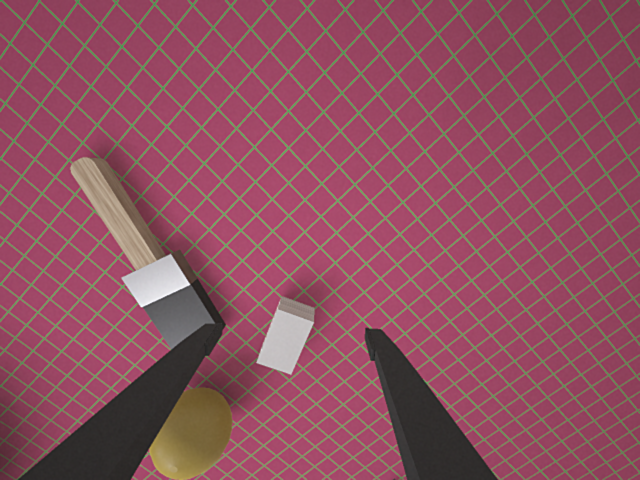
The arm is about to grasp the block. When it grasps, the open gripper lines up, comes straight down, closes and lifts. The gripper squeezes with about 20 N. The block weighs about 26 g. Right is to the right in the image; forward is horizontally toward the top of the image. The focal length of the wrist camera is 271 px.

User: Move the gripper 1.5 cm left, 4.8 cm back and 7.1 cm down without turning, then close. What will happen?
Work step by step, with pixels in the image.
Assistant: Open fingertips: (240, 333) and (328, 336)
Their height above the table: 1.3 cm
Way in: clear.
The fingers overlap it by 0.9 cm from their tips.
Width at the pads: 3.1 cm
Once gripped, the pads press on it about 20° from head-on.
Weight: about 26 g
Center of mass: (286, 334), 0.1 cm horizontally from the middle of where it's gripped
The pads can hold that.
Answer: It's held firmly, and lifts cleanly.

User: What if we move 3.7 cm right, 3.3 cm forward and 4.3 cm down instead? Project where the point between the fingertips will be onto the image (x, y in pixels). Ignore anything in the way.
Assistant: (361, 242)

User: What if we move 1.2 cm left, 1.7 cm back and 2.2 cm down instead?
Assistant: (276, 335)

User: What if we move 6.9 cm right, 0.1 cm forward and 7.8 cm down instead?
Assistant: (394, 272)

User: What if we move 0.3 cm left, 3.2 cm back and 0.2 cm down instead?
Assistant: (289, 384)
